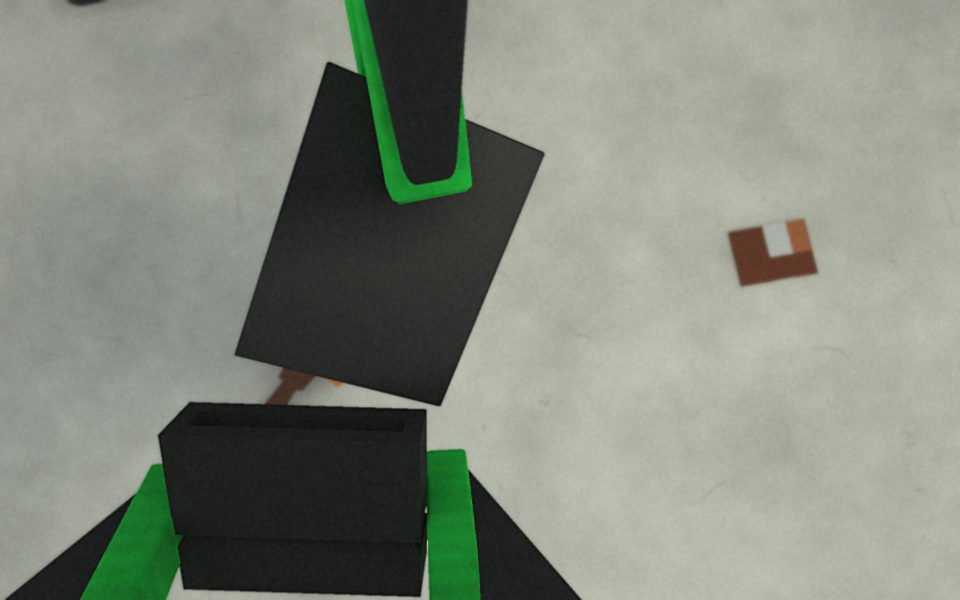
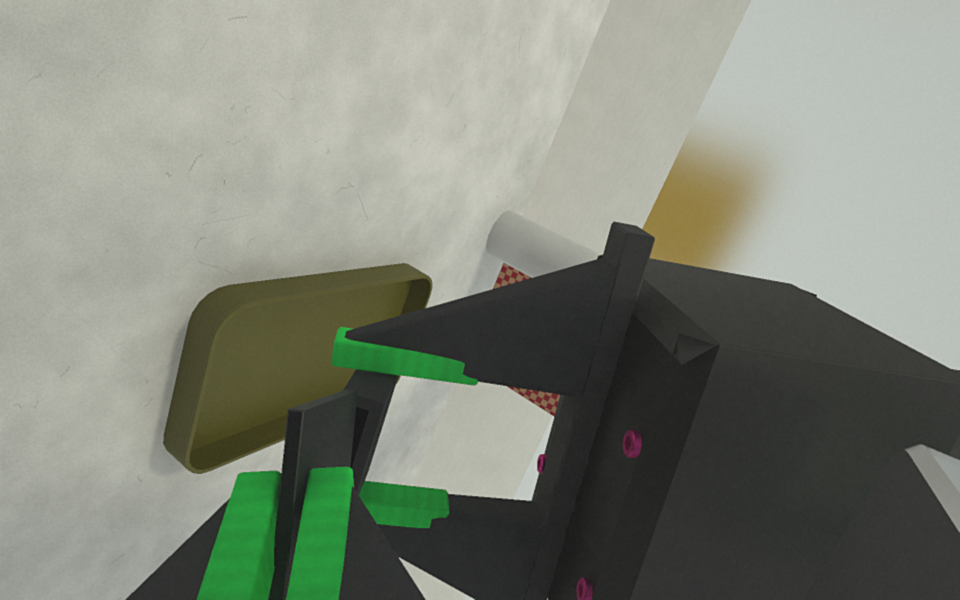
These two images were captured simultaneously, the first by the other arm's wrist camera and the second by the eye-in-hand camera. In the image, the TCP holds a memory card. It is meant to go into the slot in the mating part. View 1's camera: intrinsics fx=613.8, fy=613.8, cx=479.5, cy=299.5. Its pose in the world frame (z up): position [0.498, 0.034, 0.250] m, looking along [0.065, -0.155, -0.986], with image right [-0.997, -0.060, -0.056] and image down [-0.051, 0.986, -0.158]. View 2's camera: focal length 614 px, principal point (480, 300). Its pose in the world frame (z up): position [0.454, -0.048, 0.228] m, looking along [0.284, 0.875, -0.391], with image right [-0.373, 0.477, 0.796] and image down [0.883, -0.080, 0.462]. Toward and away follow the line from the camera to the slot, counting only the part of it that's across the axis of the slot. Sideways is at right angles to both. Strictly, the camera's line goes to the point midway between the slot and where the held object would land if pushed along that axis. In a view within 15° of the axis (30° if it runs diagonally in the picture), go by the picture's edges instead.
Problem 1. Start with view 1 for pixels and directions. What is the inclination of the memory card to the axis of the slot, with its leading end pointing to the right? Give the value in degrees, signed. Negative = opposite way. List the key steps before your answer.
Leading end at (342, 379)
20 mm back along its center line: (401, 217)
If it were straight, that would be at (333, 206)
The difference has a component of 67.5 px to the right
At about 9.55 px/mm, that's 67.5 / 9.55 = 7.1 mm
Its tail end leans asin(7.1 / 20) = 21° that way, so its leading end points to the left
Answer: -21

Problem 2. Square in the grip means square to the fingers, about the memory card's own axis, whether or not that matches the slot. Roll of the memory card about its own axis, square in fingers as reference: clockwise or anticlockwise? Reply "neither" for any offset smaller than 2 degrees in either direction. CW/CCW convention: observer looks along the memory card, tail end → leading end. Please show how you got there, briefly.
Across its leading end, its midline runs from (234, 352) to (438, 403)
Square in the fingers, that would run from (233, 357) to (436, 398)
So it's rolled about 7° clockwise
Answer: clockwise

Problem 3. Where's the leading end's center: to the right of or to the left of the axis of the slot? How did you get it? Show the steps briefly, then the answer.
Leading end at (342, 379), slot at (298, 421)
Gap along the axis ≈ 6.0 mm
Pushed straight in, it lands at (344, 425)
Its miss has a component of 45.7 px to the right
Scale that way ≈ 8.75 px/mm
Offset = 45.7 / 8.75 = 5.2 mm
Answer: right

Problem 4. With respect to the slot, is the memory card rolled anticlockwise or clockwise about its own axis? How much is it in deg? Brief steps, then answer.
Across its leading end, its midline runs from (234, 352) to (438, 403)
Matched to the slot, that would run from (241, 342) to (440, 414)
So it's rolled about 14° anticlockwise
Answer: anticlockwise, 14 degrees

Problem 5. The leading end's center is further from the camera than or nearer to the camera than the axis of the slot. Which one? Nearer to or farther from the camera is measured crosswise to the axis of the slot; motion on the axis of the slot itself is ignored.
nearer

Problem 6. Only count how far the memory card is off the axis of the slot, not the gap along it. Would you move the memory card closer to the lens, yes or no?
No
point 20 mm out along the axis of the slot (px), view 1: (286, 258)
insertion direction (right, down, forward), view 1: [-0.03, 0.95, 0.33]
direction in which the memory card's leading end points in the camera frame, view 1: [-0.37, 0.90, 0.23]
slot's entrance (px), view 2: (343, 465)
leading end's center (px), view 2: (345, 458)
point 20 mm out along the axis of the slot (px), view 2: (309, 534)
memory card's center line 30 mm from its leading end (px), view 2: (290, 503)
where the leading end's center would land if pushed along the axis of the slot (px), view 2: (353, 441)
